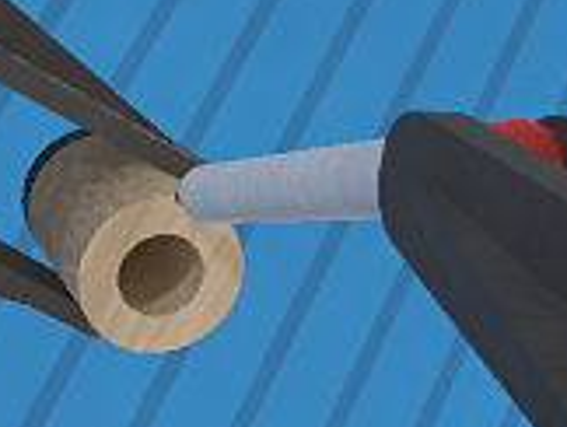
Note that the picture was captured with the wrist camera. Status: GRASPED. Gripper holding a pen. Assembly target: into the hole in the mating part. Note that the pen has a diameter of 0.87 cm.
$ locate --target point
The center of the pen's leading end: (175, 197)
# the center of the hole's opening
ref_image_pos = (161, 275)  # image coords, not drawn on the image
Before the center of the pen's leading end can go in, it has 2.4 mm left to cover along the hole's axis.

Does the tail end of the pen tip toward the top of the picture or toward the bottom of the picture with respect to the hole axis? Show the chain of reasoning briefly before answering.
Leading end at (175, 197)
50 mm back along its center line: (328, 183)
If it were straight, that would be at (319, 336)
The difference has a component of 142.6 px toward the top of the picture
At about 7.86 px/mm, that's 142.6 / 7.86 = 18.1 mm
Its tail end leans asin(18.1 / 50) = 21° that way, so its leading end points toward the bottom of the picture
Final answer: up
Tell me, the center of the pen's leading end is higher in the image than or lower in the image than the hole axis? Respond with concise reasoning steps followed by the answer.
Leading end at (175, 197), hole at (161, 275)
Gap along the axis ≈ 2.4 mm
Pushed straight in, it lands at (169, 192)
Its miss has a component of 83.5 px toward the top of the picture
Scale that way ≈ 5.81 px/mm
Offset = 83.5 / 5.81 = 14.4 mm
Final answer: higher
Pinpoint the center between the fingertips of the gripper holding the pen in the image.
(469, 159)
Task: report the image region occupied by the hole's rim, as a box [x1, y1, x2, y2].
[117, 234, 203, 316]
